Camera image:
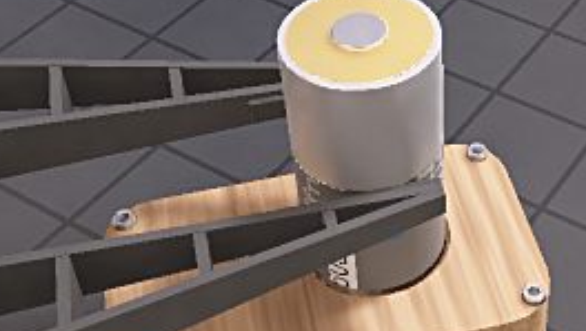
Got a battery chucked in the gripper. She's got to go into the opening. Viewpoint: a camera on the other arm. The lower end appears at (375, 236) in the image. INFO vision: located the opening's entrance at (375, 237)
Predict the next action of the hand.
It's lined up and straight, so guide it straight in.
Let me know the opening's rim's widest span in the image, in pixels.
142 px
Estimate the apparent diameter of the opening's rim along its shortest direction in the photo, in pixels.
106 px
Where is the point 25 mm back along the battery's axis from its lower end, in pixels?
(369, 161)
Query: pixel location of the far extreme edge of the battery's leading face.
(371, 185)
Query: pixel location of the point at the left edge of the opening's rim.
(303, 243)
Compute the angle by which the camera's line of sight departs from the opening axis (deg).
41.5°
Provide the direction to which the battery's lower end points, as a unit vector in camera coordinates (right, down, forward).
[-0.03, 0.74, 0.67]
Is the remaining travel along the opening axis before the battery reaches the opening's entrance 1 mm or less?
yes
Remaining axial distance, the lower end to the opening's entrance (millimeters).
0.2 mm
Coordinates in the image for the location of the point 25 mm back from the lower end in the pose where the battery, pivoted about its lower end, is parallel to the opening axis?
(369, 160)
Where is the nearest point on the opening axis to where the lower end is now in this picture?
(375, 236)
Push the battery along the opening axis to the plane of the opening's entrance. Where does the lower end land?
(375, 236)
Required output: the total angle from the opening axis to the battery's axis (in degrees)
0.2°
